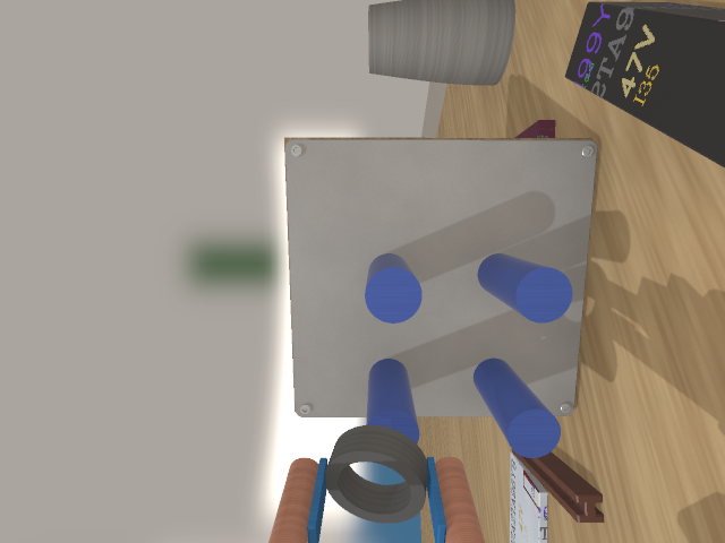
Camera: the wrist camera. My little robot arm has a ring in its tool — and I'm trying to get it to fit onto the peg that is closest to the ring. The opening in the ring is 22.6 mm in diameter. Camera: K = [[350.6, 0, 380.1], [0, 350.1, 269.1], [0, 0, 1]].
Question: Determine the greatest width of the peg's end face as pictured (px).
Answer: 54 px
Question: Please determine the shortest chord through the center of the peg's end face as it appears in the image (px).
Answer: 49 px
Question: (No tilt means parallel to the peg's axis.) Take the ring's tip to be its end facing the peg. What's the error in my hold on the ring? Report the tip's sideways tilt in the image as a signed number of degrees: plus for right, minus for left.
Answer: 12°
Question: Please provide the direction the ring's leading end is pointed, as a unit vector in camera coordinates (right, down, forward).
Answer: [0.19, -0.38, 0.90]
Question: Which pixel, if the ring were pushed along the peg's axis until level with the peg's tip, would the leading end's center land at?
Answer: (379, 429)
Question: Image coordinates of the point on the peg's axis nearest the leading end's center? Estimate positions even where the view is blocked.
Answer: (394, 466)
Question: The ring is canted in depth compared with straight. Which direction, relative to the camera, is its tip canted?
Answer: Toward the camera
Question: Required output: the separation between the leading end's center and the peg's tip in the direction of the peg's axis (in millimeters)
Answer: 16.6 mm
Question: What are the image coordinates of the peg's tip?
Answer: (392, 434)
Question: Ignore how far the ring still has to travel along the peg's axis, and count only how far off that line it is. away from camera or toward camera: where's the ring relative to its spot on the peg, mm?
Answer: toward camera, 2.2 mm
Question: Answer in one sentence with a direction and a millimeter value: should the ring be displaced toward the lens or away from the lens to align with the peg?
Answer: It should be displaced 2.2 mm away from the lens.
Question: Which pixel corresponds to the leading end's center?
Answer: (379, 460)
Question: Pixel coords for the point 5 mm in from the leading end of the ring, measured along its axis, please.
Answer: (376, 474)
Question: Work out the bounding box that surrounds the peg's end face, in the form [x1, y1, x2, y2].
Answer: [365, 409, 419, 458]
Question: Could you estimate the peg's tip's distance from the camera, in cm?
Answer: 14.5 cm
